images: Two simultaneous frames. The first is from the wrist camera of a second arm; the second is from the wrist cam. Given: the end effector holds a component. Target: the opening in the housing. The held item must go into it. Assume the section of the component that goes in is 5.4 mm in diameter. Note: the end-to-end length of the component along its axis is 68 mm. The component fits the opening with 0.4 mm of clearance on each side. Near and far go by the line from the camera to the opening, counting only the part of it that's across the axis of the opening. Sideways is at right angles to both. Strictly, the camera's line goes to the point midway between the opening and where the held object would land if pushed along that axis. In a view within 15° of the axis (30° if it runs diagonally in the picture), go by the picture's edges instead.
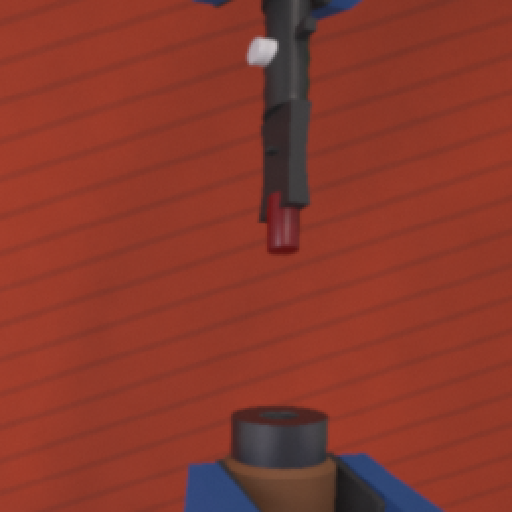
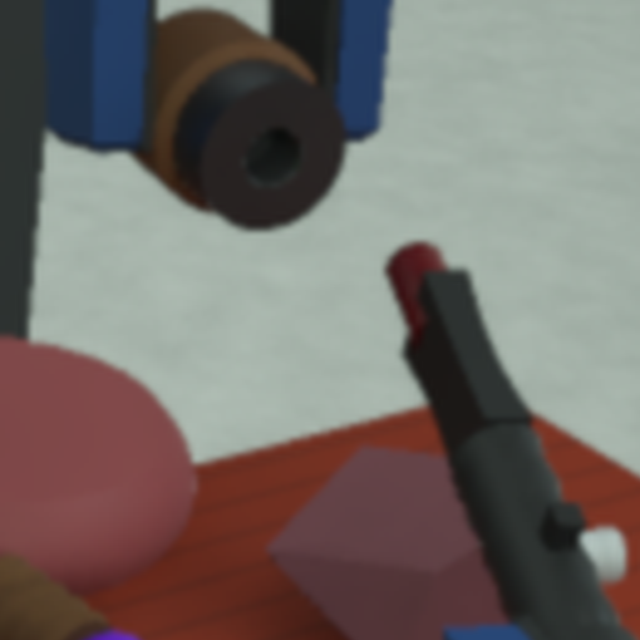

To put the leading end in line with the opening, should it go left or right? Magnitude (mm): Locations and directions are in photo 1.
0.0 mm
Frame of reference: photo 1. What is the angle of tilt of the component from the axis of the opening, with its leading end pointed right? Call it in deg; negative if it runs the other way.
0
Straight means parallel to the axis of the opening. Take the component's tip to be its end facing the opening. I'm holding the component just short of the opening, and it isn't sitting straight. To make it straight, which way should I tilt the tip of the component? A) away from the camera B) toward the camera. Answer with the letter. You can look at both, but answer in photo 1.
A
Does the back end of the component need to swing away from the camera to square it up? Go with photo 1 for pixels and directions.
No
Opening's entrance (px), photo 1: [278, 415]
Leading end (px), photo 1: [282, 250]
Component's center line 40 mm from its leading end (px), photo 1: [287, 35]
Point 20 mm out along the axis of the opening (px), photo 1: [281, 305]
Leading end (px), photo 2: [412, 262]
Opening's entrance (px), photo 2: [274, 157]
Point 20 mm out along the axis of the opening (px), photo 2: [363, 225]
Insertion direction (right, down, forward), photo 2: [-0.25, -0.47, 0.84]
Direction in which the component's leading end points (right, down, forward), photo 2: [-0.08, -0.74, 0.67]
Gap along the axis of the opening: 29.6 mm
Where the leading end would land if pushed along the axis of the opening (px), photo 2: [274, 157]
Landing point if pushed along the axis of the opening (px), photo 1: [278, 415]
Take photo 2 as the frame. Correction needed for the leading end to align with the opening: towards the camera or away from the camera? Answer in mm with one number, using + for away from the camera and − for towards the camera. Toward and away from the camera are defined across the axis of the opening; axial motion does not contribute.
0.0
